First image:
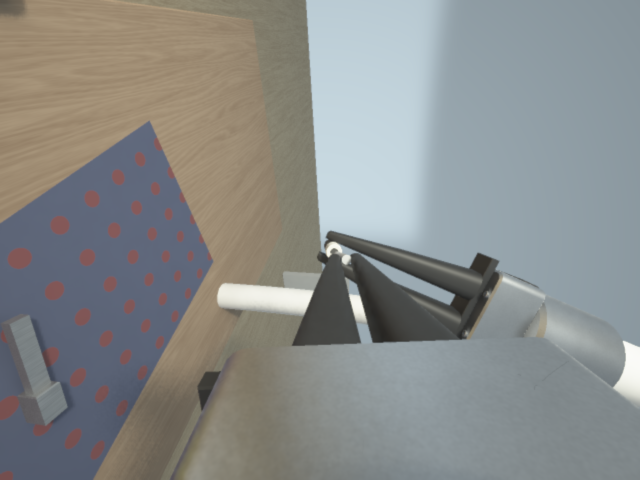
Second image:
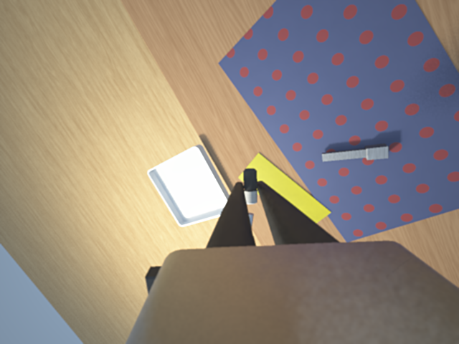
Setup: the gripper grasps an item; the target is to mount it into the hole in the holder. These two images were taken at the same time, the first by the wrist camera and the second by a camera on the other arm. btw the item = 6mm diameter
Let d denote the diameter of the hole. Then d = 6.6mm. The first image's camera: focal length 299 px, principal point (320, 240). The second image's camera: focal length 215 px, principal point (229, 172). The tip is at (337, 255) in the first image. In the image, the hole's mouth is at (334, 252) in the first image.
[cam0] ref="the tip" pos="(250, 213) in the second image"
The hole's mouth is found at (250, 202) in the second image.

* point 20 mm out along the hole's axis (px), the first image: (337, 258)
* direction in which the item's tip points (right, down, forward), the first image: [-0.13, -0.04, 0.99]
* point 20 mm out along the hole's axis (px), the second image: (251, 223)
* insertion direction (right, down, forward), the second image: [-0.03, -0.98, -0.17]
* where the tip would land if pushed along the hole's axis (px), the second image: (250, 202)
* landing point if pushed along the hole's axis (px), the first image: (336, 252)
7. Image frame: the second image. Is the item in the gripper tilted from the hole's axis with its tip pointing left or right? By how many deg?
Unclear from this view: somewhere between 15° left and 20° right. I'd look again from closer, or from another side.
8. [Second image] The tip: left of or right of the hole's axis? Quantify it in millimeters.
0 mm
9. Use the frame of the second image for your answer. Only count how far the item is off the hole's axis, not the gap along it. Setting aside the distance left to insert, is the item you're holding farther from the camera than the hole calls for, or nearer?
Nearer
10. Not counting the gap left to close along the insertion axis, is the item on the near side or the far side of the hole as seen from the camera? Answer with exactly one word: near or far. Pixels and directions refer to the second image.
near
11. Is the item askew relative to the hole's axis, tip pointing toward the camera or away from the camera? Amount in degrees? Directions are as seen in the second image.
Hard to tell from this view: somewhere between 13° toward and 23° away. A closer look or another angle would help.
